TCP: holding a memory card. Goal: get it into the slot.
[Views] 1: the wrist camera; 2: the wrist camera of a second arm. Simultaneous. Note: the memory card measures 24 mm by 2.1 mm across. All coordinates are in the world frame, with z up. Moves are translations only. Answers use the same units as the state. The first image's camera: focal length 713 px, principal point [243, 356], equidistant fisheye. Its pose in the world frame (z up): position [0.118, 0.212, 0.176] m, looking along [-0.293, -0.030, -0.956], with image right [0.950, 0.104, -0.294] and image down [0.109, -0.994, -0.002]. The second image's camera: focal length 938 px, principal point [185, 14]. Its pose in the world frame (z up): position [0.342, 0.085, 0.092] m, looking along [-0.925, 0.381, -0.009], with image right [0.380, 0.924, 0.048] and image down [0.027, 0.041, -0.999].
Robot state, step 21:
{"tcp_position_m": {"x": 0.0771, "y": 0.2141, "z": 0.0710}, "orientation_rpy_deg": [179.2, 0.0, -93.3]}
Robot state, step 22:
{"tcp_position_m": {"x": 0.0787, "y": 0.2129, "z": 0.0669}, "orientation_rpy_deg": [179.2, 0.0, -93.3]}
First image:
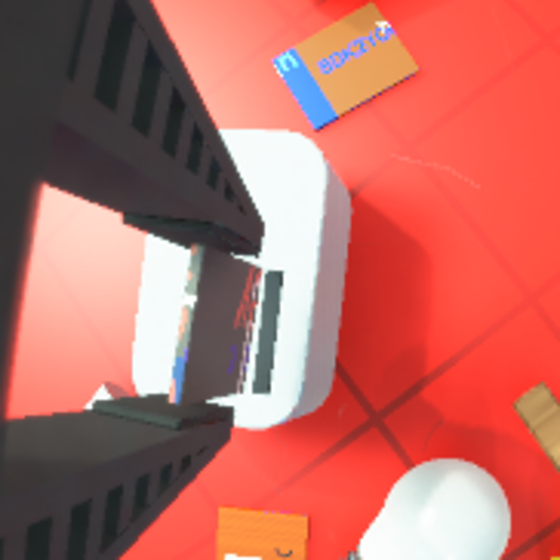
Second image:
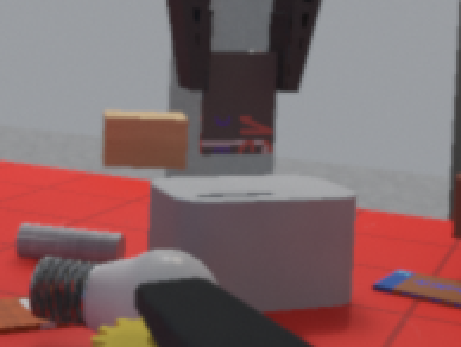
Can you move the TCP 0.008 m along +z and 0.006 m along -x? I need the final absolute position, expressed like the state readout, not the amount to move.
{"x": 0.0727, "y": 0.2129, "z": 0.0749}

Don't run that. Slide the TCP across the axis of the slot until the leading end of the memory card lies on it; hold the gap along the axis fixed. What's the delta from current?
{"x": 0.0004, "y": 0.0000, "z": 0.0000}
